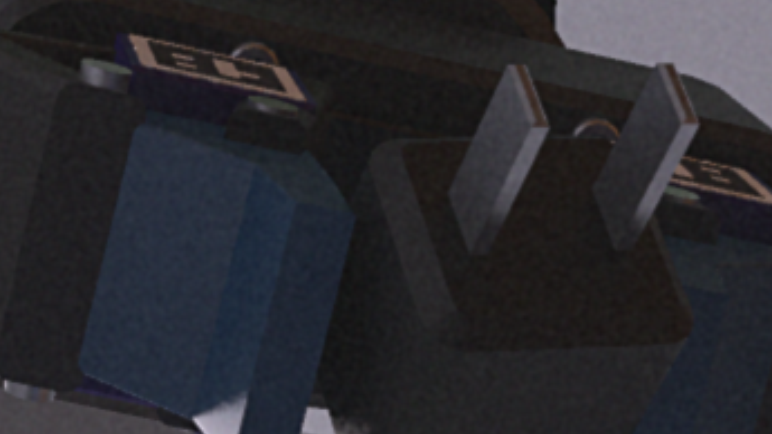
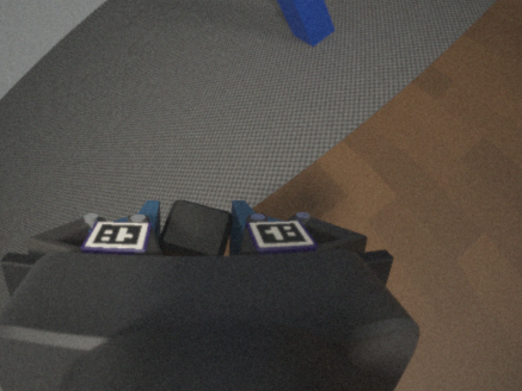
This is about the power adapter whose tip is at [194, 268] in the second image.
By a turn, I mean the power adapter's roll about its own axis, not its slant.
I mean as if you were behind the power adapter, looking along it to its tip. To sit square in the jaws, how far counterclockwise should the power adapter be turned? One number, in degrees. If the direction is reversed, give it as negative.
17.3
